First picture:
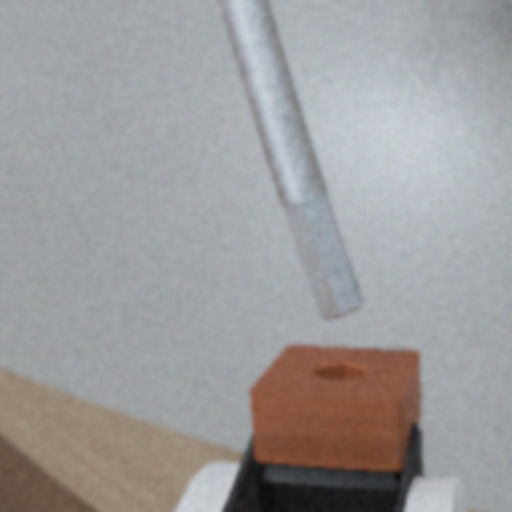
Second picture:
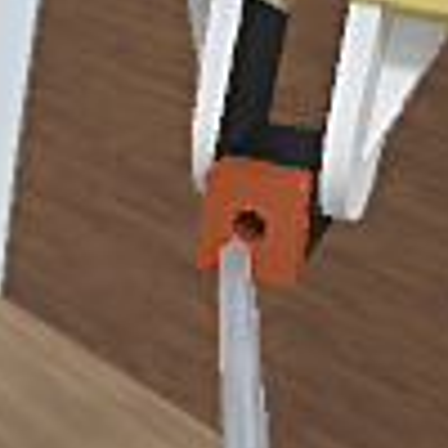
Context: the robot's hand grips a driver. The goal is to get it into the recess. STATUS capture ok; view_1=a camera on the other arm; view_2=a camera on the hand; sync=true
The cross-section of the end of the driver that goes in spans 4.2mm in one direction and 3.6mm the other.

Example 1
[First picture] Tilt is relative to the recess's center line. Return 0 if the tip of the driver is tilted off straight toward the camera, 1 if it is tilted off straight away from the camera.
0

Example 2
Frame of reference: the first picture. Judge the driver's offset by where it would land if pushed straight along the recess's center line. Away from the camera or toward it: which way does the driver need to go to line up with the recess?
toward

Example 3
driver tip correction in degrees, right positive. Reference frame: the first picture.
-17

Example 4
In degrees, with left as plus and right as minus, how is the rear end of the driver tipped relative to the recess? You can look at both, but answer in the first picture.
+17°
